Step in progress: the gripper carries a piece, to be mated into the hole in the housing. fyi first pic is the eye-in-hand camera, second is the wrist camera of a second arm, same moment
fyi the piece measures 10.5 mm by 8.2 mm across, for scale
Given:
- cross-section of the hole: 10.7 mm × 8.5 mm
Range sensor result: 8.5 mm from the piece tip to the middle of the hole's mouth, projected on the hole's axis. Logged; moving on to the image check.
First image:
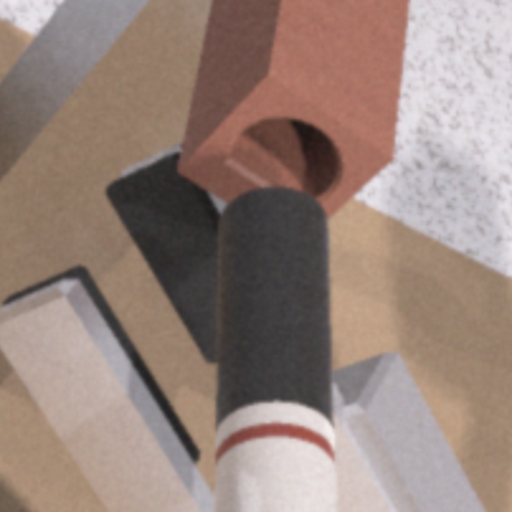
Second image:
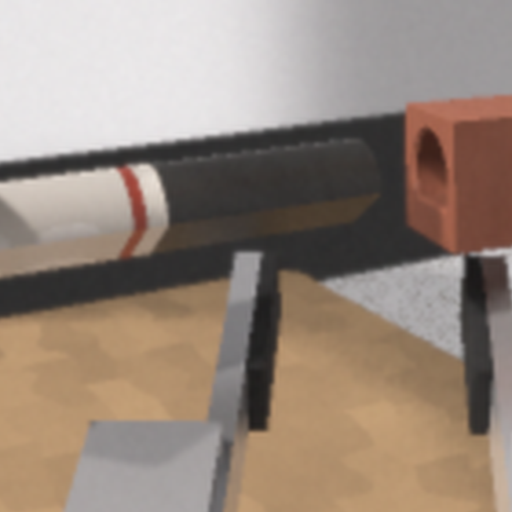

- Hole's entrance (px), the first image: (283, 165)
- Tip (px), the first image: (273, 225)
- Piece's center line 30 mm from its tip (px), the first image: (275, 487)
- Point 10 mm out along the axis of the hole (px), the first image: (272, 236)
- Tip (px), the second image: (360, 183)
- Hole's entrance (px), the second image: (429, 176)
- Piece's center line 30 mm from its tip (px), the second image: (103, 220)
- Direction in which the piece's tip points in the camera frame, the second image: [0.89, -0.12, 0.45]
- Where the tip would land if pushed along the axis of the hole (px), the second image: (429, 176)
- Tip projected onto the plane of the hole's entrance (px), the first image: (282, 165)

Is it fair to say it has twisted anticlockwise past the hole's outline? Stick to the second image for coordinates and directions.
Yes

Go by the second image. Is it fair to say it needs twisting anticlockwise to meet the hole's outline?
No

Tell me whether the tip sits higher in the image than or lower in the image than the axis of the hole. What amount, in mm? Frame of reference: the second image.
0 mm

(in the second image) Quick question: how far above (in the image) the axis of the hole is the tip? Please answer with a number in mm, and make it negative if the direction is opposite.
0

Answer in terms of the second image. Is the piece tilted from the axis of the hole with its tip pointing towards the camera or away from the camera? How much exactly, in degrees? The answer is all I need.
Away, 8°

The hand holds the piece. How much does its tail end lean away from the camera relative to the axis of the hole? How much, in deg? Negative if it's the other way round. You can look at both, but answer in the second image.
-8

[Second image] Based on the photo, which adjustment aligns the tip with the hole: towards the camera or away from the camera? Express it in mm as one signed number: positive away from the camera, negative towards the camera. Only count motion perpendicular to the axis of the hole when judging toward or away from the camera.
0

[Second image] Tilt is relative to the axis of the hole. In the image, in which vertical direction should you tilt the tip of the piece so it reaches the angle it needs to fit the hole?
Down

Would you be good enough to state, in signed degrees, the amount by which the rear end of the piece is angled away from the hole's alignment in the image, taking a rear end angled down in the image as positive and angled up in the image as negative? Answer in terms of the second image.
+2°
